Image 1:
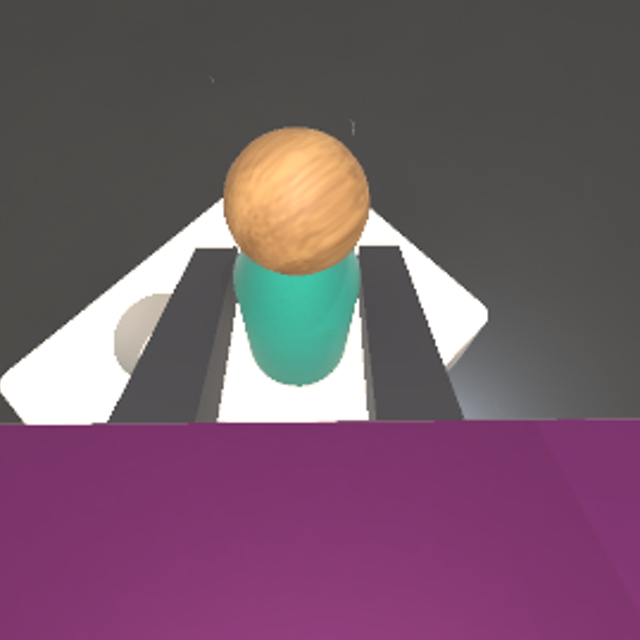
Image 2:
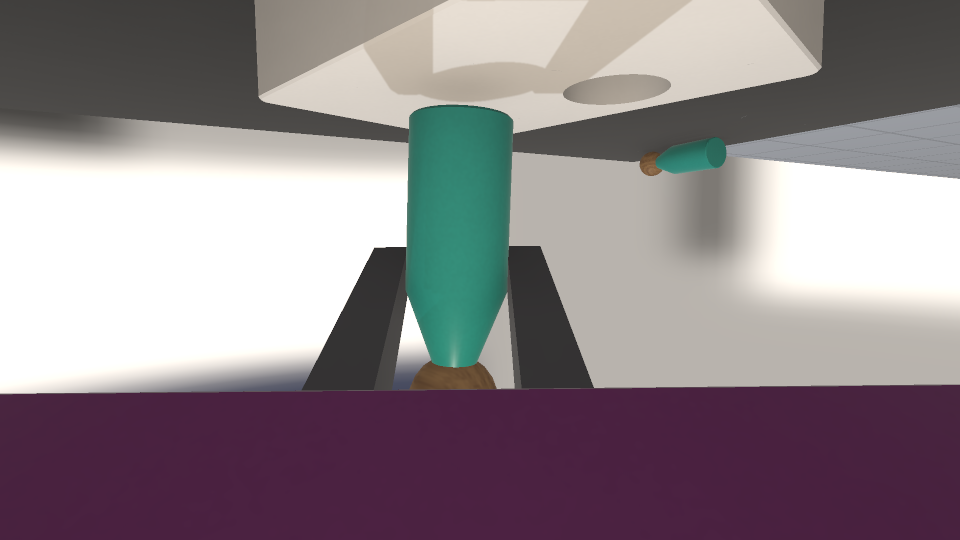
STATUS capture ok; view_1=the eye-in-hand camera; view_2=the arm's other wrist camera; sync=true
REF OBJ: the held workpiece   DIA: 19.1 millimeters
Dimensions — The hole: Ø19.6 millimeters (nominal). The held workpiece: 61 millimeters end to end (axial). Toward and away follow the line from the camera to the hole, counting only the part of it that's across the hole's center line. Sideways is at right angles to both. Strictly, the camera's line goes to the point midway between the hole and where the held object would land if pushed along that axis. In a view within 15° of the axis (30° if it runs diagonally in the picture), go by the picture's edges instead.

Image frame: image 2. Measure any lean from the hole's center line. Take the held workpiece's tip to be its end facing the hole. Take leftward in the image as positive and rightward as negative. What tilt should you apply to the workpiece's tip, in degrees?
2°
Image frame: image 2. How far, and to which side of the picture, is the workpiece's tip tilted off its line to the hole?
2° to the right
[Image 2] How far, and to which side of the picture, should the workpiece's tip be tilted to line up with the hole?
2° to the left
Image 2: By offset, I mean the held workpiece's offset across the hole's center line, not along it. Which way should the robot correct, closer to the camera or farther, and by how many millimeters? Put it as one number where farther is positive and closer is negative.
+6.1 mm
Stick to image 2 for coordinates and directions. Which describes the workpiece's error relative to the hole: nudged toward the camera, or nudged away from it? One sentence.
It's nudged toward the camera.
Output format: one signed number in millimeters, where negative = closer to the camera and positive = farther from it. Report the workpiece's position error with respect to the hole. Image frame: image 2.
-6.1
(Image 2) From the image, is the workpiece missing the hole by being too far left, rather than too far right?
Yes
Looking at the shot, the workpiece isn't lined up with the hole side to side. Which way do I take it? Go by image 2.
Right
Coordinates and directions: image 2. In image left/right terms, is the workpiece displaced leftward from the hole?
Yes
